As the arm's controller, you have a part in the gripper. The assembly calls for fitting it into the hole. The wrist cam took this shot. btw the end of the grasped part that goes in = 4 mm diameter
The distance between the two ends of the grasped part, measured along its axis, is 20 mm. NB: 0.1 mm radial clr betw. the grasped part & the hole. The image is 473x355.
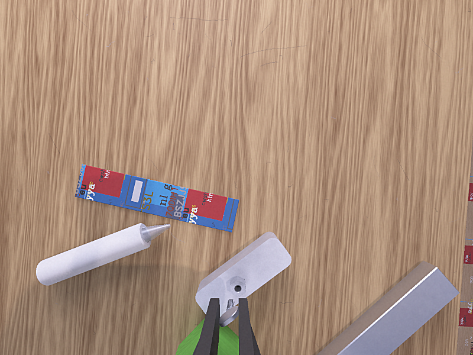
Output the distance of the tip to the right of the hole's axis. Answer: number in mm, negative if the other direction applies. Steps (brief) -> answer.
Tip at (231, 301), hole at (237, 288)
Gap along the axis ≈ 13.9 mm
Pushed straight in, it lands at (231, 291)
Its miss has a component of 6.3 px to the left
Scale that way ≈ 1.54 px/mm
Offset = 6.3 / 1.54 = 4.1 mm
So: -4.1

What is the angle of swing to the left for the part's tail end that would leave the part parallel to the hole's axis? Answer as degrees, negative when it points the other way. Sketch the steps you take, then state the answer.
Tip at (231, 301)
10 mm back along its center line: (229, 311)
If it were straight, that would be at (230, 310)
The difference has a component of 0.9 px to the left
At about 1.8 px/mm, that's 0.9 / 1.8 = 0.5 mm
Its tail end leans asin(0.5 / 10) = 3° that way, so its tip points to the right
So: -3

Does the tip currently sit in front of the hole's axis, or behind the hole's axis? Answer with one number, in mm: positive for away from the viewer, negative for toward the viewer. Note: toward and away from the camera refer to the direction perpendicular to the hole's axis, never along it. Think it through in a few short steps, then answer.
Tip at (231, 301), hole at (237, 288)
Gap along the axis ≈ 13.9 mm
Pushed straight in, it lands at (231, 291)
Its miss has a component of 2.6 px away from the viewer
Scale that way ≈ 1.54 px/mm
Offset = 2.6 / 1.54 = 1.7 mm
So: +1.7
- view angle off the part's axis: 27 degrees
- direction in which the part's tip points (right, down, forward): [0.05, -0.02, 1.00]
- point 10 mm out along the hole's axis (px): (238, 296)
